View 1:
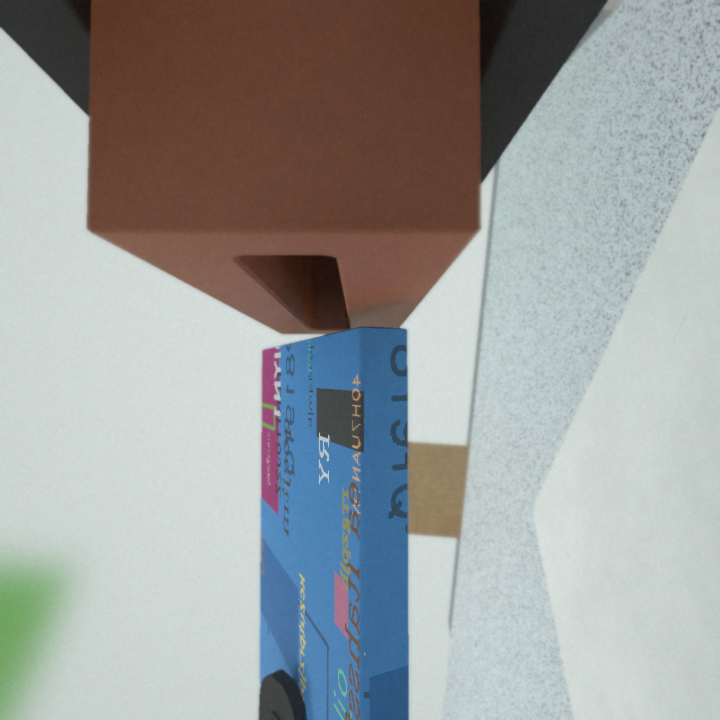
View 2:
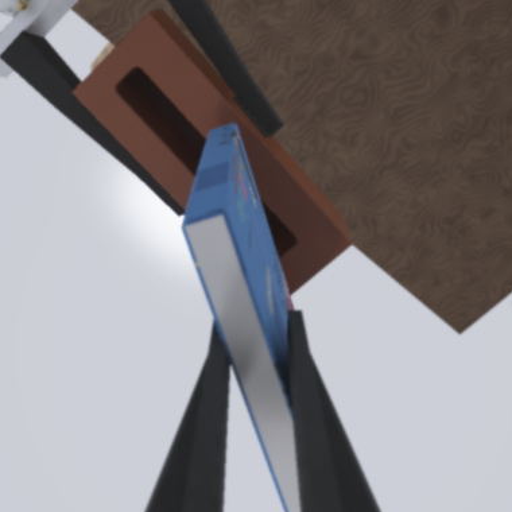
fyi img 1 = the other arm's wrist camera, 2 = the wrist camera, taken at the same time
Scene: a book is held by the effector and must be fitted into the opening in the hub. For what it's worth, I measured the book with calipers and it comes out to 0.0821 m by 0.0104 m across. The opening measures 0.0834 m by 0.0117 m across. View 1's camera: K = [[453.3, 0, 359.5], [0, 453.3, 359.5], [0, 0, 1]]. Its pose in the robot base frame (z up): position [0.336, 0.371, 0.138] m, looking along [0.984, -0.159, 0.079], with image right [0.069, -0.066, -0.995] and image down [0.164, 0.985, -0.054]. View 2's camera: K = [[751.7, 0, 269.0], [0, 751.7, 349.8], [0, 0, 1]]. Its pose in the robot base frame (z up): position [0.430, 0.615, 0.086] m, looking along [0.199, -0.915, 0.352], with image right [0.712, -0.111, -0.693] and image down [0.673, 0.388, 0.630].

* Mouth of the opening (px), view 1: (317, 309)
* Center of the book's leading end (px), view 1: (314, 342)
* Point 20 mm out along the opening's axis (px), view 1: (317, 407)
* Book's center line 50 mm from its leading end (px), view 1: (313, 530)
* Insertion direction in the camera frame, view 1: [0.00, -1.00, 0.04]
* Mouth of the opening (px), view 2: (210, 168)
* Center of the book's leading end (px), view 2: (257, 237)
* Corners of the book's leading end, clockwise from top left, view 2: (207, 131), (236, 121), (301, 330), (275, 338)
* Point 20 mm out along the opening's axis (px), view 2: (207, 181)
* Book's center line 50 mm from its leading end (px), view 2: (258, 286)
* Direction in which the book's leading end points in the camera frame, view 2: [-0.02, -0.44, 0.90]
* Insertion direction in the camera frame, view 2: [-0.02, -0.44, 0.90]
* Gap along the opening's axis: 4.5 mm
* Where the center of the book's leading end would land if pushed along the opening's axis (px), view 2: (257, 233)
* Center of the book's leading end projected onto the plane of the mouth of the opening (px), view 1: (314, 325)
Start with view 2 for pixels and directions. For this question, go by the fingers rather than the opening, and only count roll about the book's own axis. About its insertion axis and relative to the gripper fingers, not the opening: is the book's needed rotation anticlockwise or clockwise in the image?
clockwise
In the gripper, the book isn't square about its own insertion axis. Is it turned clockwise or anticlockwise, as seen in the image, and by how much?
anticlockwise, 16°
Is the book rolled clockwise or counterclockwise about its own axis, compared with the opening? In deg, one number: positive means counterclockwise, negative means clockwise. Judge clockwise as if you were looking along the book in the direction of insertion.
-25
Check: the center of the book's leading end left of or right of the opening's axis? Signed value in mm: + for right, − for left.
16.5
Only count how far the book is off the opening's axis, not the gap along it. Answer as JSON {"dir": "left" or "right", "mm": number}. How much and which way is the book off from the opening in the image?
{"dir": "right", "mm": 16.5}
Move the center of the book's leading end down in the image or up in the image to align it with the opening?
Up
